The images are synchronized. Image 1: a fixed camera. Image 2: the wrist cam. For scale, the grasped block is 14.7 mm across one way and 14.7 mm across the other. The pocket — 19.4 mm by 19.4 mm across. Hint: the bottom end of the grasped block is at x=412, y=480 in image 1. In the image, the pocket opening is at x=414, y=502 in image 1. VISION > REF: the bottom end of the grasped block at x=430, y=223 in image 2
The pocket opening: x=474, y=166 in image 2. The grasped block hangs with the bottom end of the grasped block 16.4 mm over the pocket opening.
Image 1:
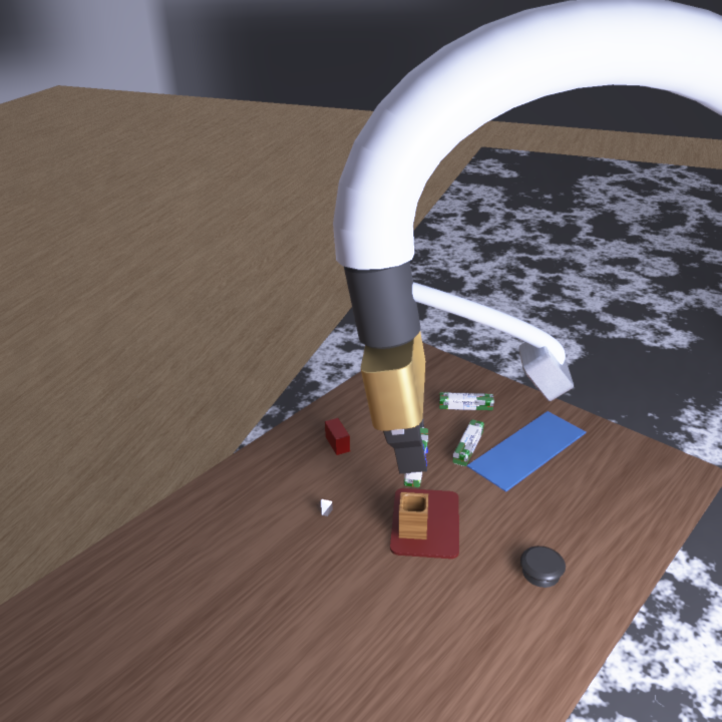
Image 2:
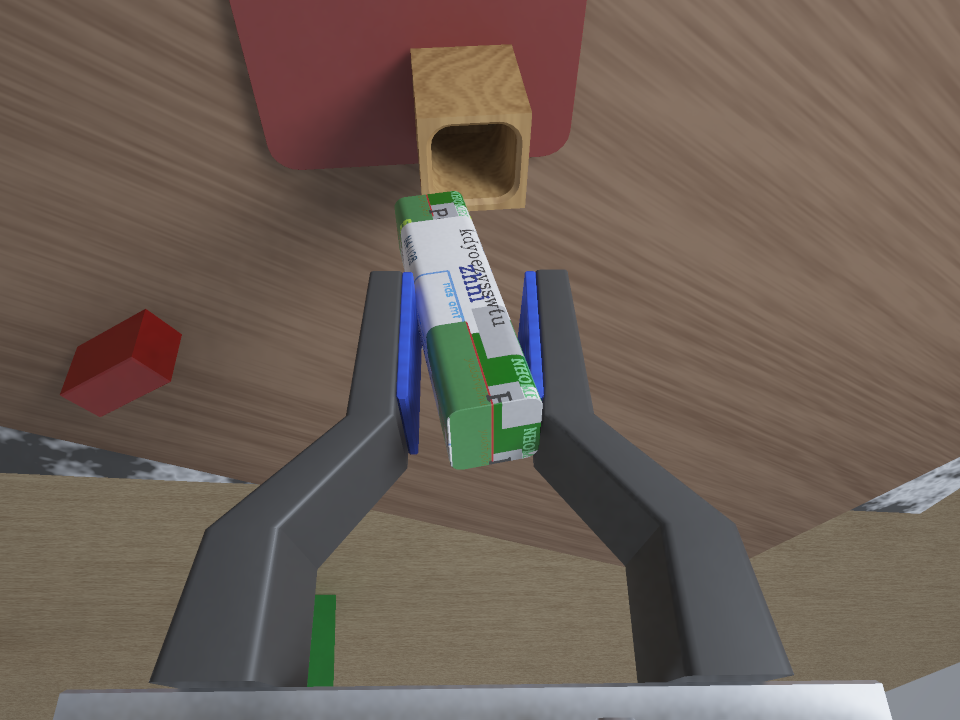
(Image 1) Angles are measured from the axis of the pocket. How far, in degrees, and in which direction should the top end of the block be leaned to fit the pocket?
5° to the left
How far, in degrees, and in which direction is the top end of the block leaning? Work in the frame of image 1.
5° to the right
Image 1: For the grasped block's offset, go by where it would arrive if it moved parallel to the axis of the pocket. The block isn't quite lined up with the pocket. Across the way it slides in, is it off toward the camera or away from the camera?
away
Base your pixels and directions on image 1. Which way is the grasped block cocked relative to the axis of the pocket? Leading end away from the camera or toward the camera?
Away
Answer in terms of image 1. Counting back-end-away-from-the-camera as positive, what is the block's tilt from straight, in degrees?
-6 degrees
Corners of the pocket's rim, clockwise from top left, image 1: x=403, y=494, x=425, y=495, x=424, y=511, x=402, y=509
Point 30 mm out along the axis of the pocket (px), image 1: x=414, y=477
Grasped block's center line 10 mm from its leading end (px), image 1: x=413, y=472
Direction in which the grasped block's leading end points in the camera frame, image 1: [-0.06, 0.76, 0.64]
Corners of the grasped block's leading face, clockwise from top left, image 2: x=393, y=198, x=462, y=189, x=464, y=247, x=400, y=256
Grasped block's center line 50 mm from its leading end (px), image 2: x=481, y=389
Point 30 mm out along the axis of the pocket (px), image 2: x=489, y=252
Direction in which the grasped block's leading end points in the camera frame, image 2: [-0.21, -0.69, 0.69]
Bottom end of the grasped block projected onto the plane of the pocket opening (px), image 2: x=426, y=179
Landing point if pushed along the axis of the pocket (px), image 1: x=411, y=493
